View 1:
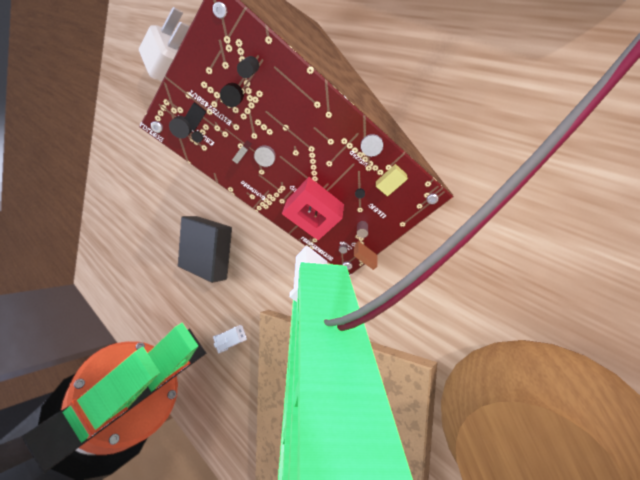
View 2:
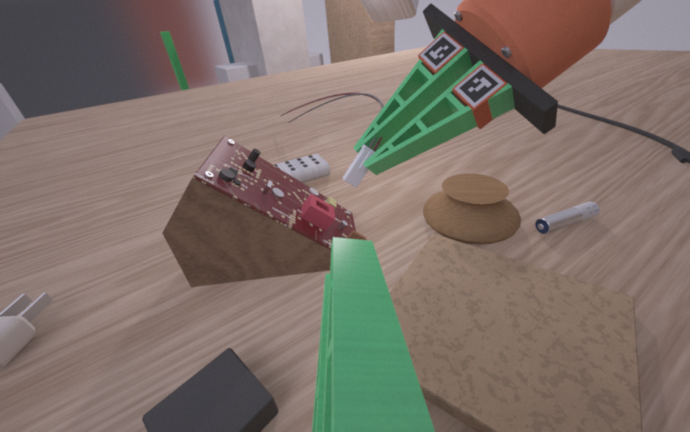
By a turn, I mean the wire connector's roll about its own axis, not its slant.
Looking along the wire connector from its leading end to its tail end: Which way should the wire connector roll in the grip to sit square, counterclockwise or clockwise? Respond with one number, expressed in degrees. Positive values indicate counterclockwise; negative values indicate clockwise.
-32
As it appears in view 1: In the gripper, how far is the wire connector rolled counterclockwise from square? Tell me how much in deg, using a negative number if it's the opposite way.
-32
